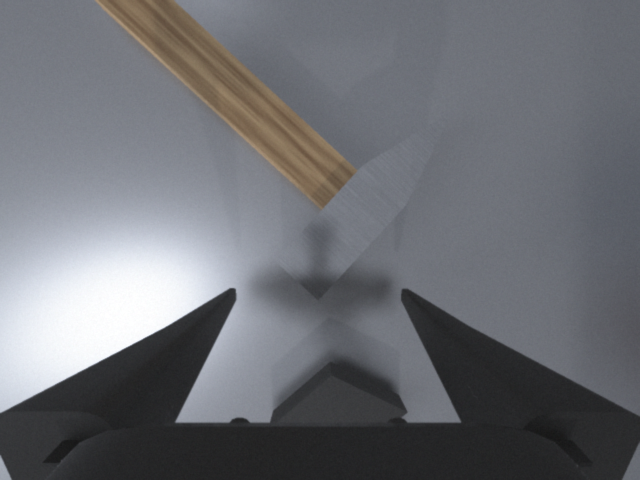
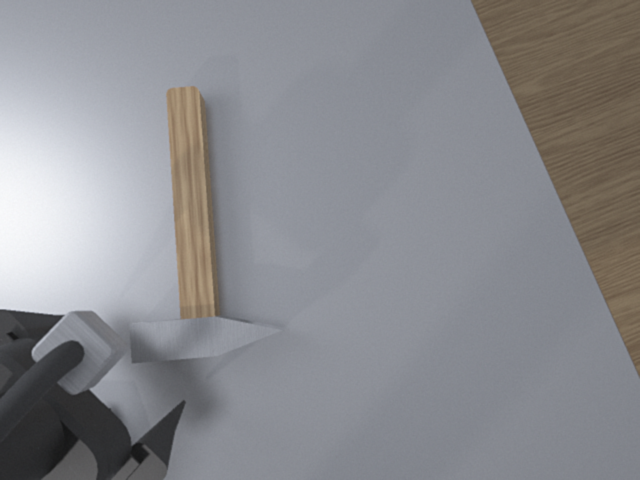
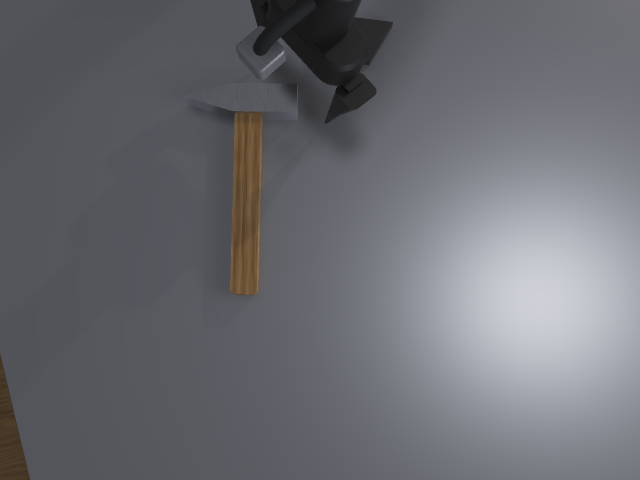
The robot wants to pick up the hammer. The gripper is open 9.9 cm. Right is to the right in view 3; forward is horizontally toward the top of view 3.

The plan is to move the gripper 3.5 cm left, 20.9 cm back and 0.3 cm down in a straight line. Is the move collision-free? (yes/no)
no
